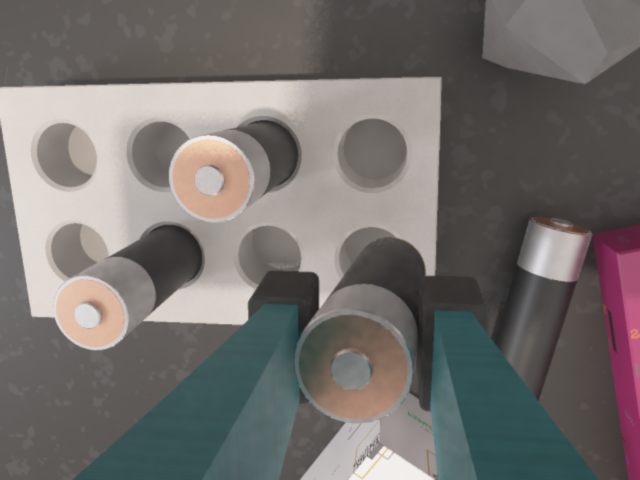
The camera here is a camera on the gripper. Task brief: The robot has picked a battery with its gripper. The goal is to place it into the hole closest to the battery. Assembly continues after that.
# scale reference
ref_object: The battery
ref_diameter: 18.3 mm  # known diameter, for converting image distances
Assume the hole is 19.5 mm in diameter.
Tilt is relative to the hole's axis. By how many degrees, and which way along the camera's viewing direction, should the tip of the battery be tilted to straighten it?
4° toward the camera

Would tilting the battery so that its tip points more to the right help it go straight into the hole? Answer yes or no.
no

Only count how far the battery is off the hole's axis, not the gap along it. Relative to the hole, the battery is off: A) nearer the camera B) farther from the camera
A

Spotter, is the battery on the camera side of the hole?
Yes

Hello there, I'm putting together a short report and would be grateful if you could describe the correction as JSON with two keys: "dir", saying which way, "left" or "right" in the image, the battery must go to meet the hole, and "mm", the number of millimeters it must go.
{"dir": "left", "mm": 5.4}

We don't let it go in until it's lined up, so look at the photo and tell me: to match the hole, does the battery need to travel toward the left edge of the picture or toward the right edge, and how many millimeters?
Toward the left edge, 5.4 mm

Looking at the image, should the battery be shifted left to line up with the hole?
Yes
